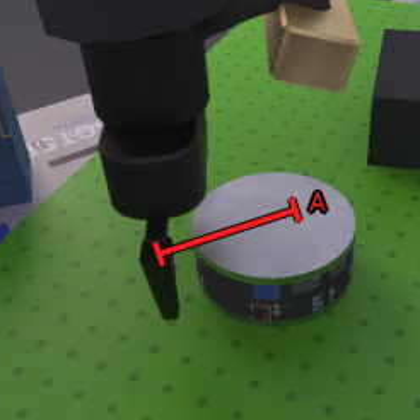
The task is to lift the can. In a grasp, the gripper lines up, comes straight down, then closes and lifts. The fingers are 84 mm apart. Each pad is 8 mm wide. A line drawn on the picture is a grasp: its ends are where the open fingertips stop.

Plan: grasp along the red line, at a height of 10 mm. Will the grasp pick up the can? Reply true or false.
false
